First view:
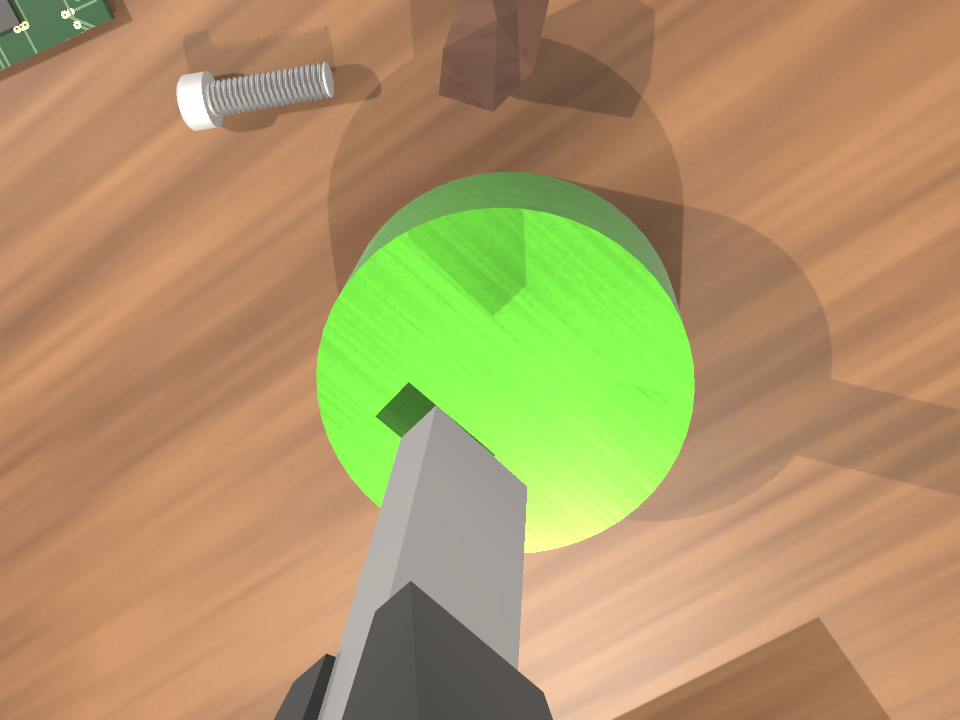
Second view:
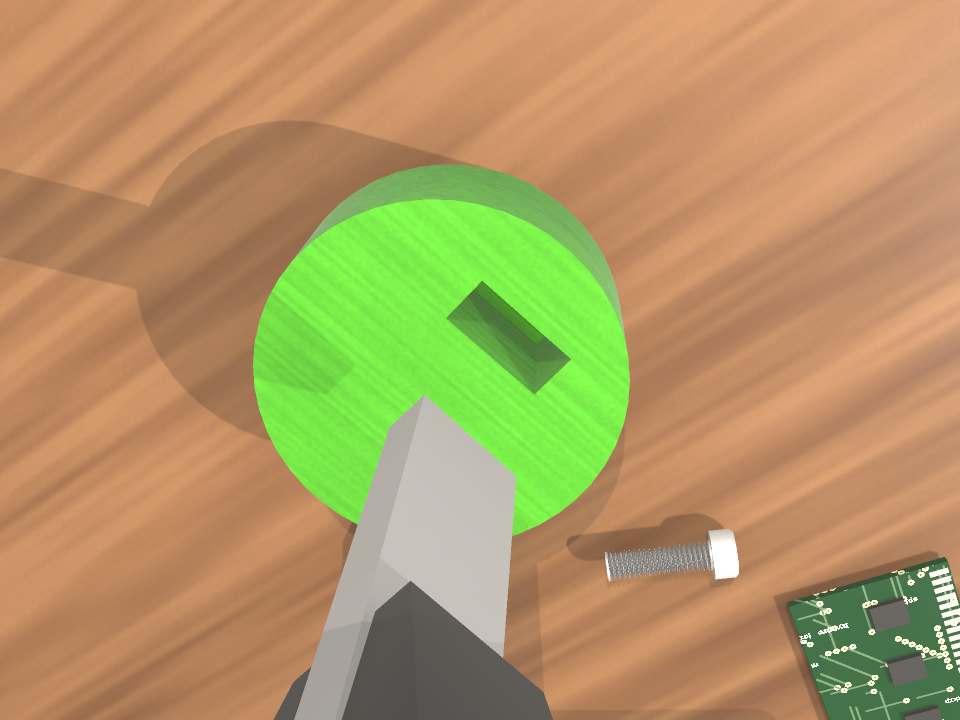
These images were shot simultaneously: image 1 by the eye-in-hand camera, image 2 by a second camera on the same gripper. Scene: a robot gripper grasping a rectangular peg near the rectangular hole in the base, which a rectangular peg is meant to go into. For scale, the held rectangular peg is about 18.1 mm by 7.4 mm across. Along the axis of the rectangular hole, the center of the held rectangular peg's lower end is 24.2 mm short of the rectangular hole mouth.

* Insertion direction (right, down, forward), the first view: [0.07, -0.38, 0.92]
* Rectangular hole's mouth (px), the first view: (435, 435)
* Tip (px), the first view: (464, 462)
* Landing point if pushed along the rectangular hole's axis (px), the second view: (466, 383)

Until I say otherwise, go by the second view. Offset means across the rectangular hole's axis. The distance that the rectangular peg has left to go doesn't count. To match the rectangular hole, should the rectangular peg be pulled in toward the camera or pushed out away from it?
Pulled in

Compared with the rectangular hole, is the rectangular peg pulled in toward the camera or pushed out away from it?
Pushed out
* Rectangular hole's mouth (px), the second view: (508, 338)
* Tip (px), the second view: (453, 452)
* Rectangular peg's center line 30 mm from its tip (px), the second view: (430, 570)
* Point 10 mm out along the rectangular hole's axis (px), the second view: (506, 362)
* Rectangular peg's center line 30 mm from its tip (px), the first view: (444, 582)

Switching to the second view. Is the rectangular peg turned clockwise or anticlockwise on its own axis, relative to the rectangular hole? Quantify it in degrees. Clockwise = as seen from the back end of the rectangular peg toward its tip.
Clockwise, 2°
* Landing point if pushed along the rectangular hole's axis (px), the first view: (476, 392)
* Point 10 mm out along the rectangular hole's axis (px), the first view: (429, 464)
